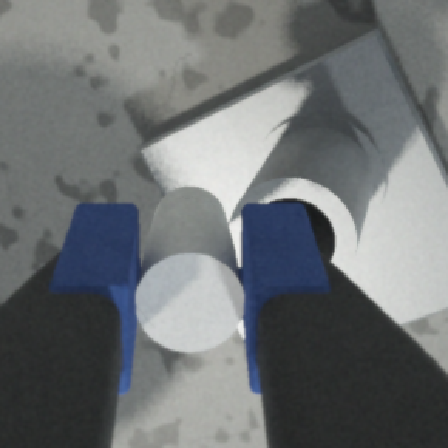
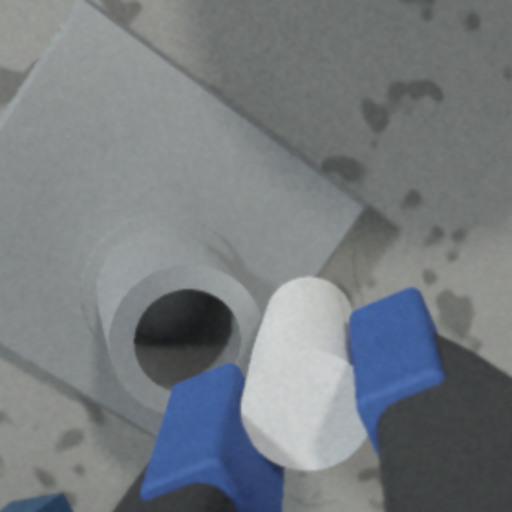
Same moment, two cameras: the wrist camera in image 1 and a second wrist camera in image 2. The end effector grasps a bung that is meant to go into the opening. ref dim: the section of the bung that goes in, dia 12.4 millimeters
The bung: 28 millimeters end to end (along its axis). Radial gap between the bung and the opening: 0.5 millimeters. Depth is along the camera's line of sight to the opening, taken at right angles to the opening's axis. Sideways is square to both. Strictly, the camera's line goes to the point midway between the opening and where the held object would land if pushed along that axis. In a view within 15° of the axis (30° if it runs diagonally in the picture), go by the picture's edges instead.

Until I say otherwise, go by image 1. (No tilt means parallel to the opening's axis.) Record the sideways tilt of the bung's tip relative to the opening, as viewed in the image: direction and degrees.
Left, 13°
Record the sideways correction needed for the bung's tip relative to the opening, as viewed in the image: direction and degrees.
Right, 13°
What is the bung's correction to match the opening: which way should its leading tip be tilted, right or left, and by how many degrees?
Right, 13 degrees
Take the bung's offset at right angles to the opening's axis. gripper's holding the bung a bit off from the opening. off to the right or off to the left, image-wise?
to the left
